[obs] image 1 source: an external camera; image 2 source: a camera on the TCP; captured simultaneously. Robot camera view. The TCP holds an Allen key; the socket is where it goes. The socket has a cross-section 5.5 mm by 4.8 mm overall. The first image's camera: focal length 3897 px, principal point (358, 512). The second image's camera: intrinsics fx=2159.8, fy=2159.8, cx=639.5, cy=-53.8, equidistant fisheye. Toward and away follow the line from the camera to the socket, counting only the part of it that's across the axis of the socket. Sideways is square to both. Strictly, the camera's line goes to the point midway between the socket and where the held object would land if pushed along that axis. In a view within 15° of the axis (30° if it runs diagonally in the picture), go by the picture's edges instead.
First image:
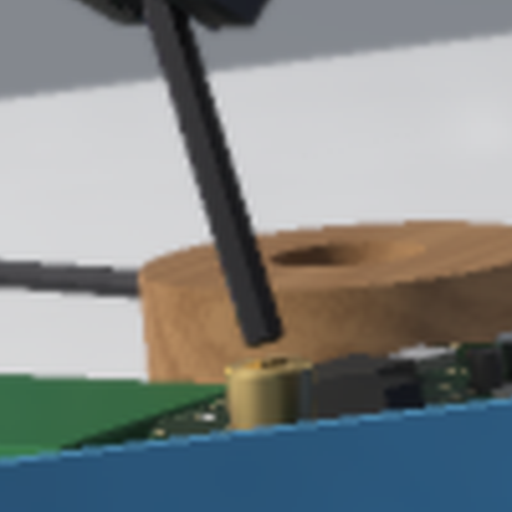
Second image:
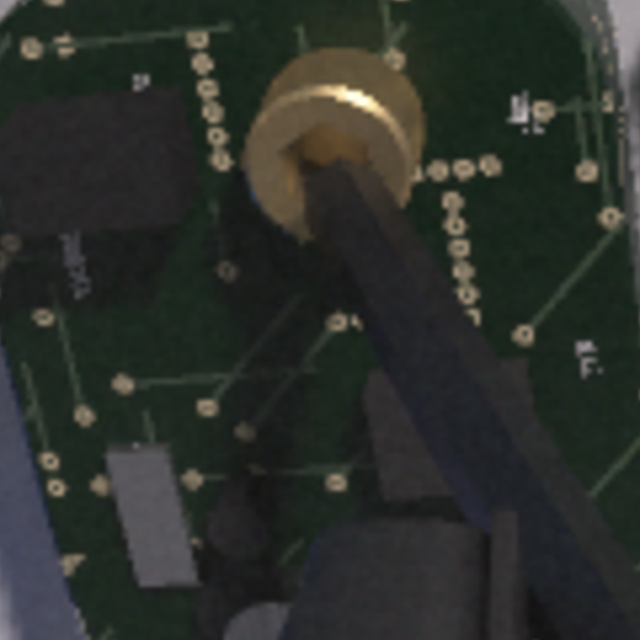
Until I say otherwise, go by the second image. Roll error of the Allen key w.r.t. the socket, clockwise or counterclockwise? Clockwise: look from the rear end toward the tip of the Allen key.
clockwise
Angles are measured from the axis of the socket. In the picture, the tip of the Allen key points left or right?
left
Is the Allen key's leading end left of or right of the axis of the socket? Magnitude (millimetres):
1.1 mm right
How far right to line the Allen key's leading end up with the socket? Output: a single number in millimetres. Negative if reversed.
-1.1
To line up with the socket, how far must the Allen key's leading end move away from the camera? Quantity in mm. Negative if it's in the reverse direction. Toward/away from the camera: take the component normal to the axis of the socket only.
-0.2
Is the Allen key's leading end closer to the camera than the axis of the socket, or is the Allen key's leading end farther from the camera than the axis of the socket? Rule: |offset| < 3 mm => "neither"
neither
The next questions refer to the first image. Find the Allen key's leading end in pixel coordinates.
(266, 343)
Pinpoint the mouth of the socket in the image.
(269, 363)
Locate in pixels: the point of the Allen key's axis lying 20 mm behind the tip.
(212, 165)
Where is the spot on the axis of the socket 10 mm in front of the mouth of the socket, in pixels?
(261, 270)
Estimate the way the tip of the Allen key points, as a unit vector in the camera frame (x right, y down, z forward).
[0.29, 0.95, -0.08]
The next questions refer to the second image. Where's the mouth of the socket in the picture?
(327, 170)
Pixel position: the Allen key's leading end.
(340, 195)
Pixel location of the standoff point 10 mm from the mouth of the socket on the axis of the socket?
(300, 247)
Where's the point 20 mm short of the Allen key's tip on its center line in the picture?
(444, 371)
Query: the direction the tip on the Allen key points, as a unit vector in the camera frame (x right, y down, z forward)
[-0.36, -0.30, 0.89]
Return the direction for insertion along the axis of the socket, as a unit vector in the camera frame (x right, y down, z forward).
[0.00, -0.29, 0.96]
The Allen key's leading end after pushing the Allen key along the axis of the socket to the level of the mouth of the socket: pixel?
(344, 180)
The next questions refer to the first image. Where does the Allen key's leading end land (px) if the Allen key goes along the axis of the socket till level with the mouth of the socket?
(267, 362)
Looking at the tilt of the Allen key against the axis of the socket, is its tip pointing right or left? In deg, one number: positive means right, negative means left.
12
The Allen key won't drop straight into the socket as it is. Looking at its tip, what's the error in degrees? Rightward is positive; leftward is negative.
+12°
